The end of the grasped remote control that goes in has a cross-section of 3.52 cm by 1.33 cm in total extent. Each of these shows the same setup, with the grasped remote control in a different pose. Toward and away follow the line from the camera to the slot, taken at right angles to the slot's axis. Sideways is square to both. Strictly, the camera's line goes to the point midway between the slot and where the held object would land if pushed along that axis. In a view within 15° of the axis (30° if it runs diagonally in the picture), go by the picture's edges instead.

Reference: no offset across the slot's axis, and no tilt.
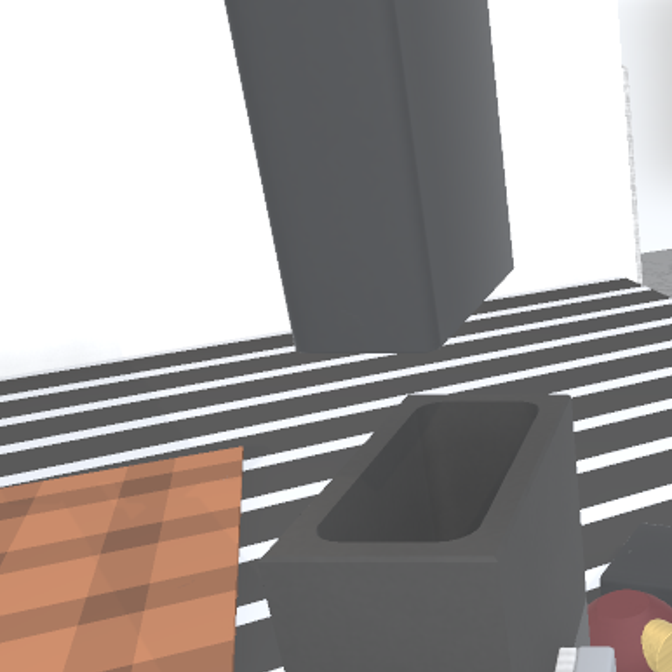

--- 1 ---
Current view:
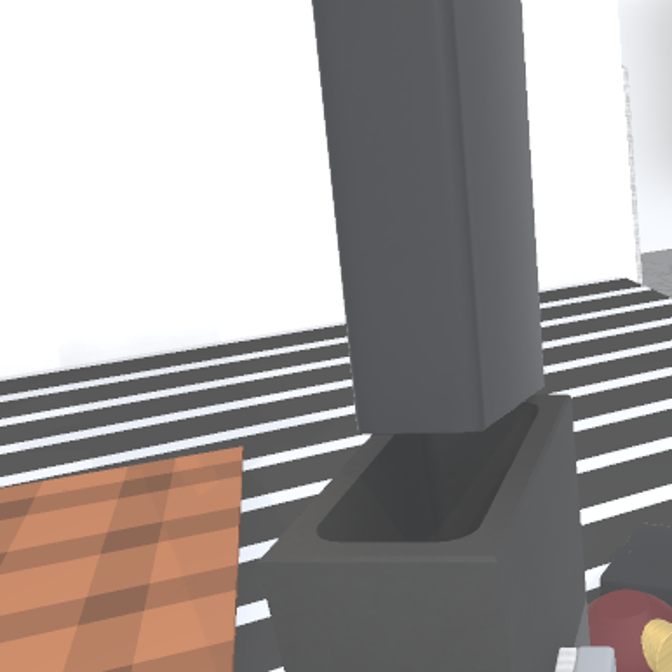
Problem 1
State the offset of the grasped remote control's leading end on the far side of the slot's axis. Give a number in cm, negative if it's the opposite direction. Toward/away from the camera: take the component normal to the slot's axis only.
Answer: 0.69
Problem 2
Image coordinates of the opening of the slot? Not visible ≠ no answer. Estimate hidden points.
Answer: (443, 460)

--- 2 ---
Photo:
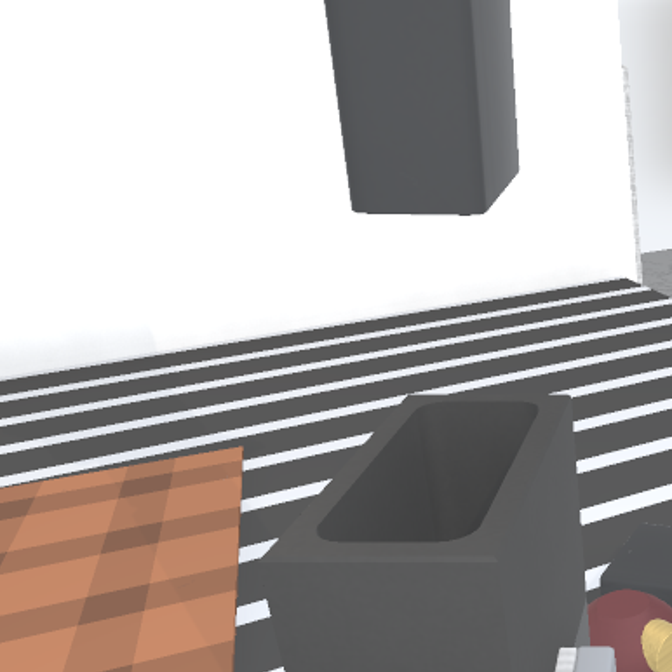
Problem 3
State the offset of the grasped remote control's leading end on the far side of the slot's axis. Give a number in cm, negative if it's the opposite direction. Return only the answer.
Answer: 1.37
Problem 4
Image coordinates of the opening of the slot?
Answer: (443, 460)

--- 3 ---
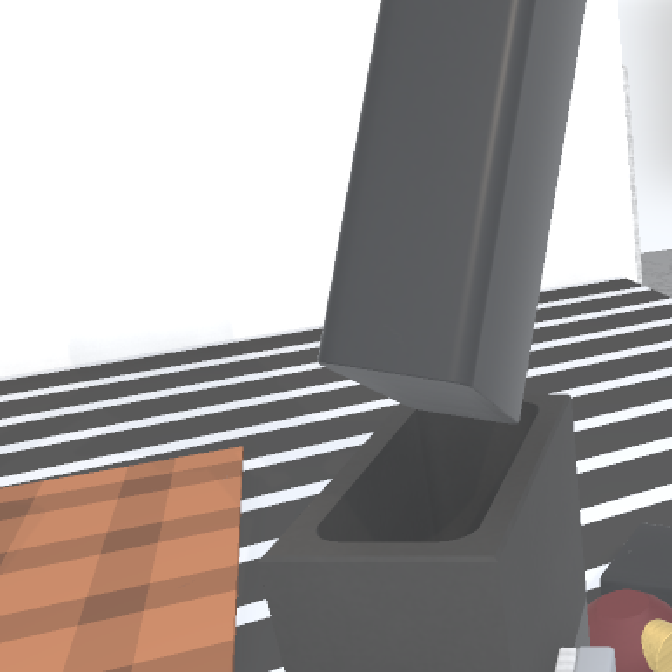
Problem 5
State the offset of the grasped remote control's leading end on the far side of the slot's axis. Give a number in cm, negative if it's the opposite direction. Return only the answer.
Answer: -0.73
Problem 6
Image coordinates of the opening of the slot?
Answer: (443, 460)

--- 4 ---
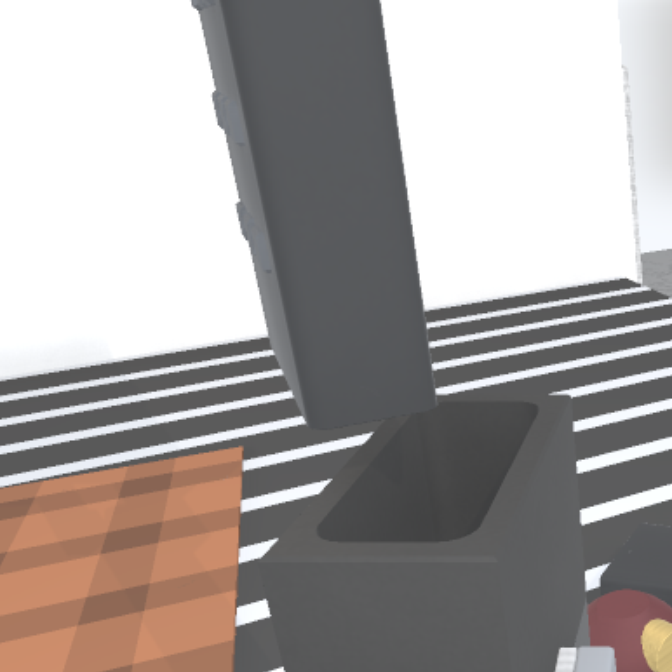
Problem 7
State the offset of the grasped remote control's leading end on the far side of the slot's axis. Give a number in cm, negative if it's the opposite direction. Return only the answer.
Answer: 1.20
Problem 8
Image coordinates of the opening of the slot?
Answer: (443, 460)

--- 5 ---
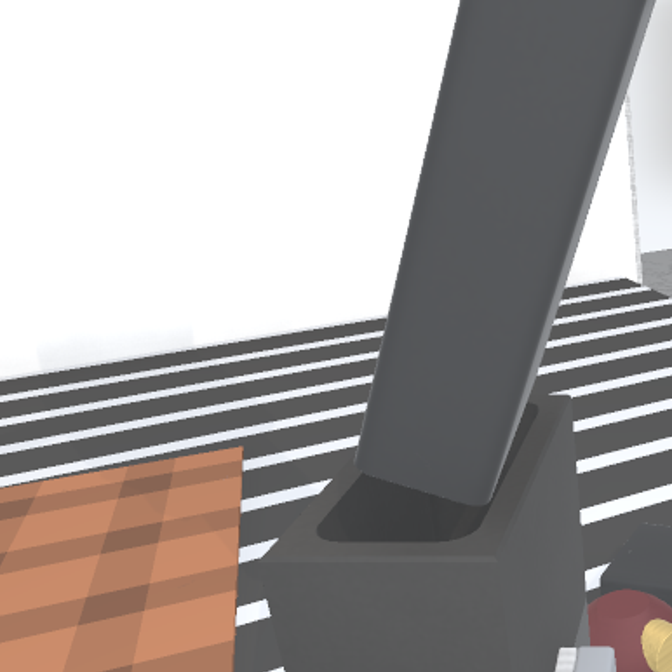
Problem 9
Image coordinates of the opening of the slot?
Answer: (443, 460)

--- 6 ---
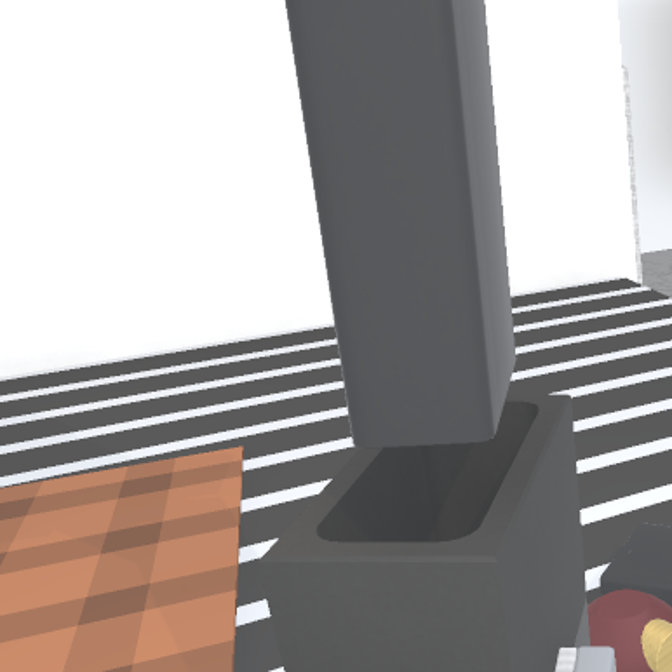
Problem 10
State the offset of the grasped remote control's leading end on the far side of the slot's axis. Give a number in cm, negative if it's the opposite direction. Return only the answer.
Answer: 0.02
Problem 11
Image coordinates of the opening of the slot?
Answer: (443, 460)
